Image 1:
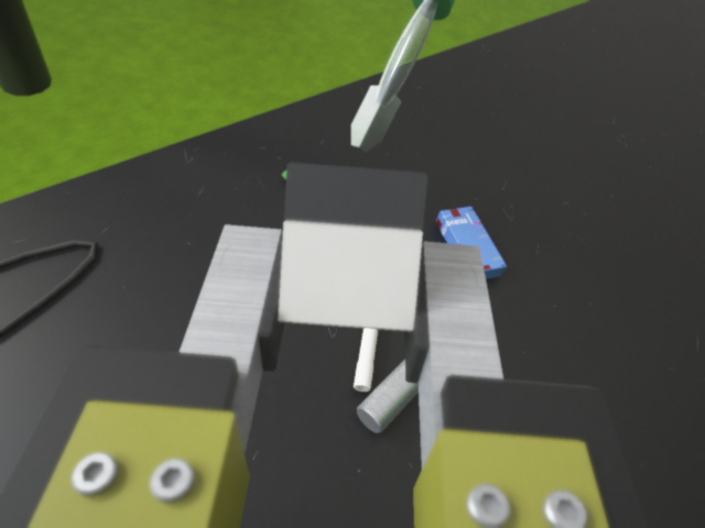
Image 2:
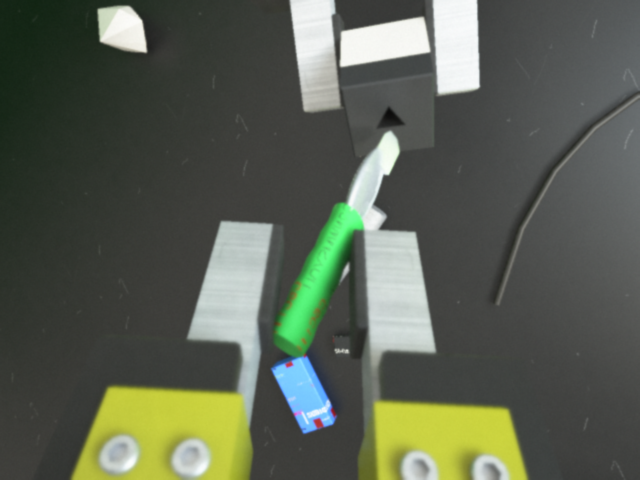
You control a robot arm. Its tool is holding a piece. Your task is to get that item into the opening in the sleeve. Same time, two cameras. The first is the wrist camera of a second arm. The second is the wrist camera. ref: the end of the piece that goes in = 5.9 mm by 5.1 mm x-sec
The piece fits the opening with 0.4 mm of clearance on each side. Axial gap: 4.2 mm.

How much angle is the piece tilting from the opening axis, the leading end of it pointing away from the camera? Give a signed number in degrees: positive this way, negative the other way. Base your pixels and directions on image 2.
-1
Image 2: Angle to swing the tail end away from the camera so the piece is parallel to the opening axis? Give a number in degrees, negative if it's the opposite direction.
-1
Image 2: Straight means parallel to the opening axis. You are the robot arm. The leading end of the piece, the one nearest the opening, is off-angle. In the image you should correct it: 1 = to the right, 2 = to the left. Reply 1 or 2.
2
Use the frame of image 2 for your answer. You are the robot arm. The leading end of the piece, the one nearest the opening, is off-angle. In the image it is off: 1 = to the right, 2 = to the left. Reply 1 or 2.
1
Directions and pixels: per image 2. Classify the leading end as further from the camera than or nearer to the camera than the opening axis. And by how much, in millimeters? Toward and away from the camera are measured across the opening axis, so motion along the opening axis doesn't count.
Further, 1.3 mm
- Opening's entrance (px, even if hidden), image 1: (356, 172)
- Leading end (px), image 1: (358, 148)
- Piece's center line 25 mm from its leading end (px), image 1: (427, 10)
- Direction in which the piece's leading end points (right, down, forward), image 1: [-0.45, 0.89, 0.10]
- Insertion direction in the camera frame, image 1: [-0.07, 0.99, 0.12]
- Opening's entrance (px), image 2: (390, 120)
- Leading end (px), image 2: (391, 135)
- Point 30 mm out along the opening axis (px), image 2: (397, 218)
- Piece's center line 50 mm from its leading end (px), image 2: (298, 320)
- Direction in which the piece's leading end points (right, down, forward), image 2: [0.42, -0.79, 0.45]
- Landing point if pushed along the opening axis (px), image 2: (390, 124)
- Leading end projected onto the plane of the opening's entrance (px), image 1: (356, 172)
